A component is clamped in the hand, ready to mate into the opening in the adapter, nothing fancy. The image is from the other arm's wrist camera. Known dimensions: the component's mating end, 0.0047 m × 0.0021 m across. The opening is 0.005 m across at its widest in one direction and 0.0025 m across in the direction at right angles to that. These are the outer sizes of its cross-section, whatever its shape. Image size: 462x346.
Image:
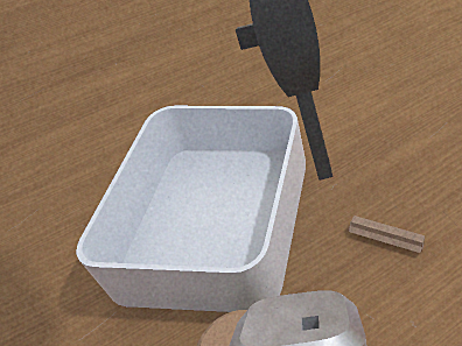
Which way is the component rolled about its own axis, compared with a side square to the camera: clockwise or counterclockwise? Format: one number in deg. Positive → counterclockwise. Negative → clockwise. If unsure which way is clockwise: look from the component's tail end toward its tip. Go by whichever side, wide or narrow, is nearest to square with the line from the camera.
-2
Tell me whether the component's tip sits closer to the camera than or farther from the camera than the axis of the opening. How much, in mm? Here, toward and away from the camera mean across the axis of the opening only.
0 mm
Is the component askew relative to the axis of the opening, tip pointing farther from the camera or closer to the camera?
Farther
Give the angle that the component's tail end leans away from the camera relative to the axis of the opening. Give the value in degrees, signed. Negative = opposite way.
-19
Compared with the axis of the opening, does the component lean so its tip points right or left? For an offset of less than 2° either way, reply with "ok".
Right
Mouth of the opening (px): (310, 322)
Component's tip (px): (325, 172)
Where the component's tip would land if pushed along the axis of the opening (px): (338, 317)
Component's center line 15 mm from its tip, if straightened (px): (316, 74)
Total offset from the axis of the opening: 4 mm
